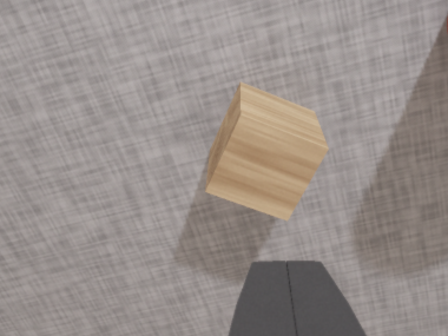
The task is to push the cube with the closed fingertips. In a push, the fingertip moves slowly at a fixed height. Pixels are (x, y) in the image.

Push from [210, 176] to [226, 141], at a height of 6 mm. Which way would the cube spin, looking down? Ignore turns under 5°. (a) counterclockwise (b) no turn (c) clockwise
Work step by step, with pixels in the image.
In the image, it goes mostly up.
The center of mass is at [263, 149]. Projected to the push's height, it's at [261, 134].
The push's line passes left of the center of mass.
Pushing up, left of the center of mass, turns it clockwise.
Answer: c
